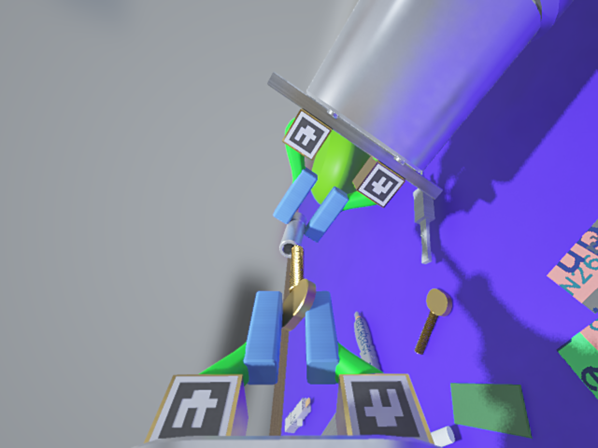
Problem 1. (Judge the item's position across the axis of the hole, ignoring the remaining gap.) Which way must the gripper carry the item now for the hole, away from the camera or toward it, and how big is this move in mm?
Away from the camera, 1.1 mm.
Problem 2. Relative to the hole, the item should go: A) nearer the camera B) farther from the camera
B
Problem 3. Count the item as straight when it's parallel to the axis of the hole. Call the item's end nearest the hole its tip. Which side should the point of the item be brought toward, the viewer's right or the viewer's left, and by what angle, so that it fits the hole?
The viewer's right, 6.3°
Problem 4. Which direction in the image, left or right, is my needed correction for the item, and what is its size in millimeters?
Left, 3.8 mm
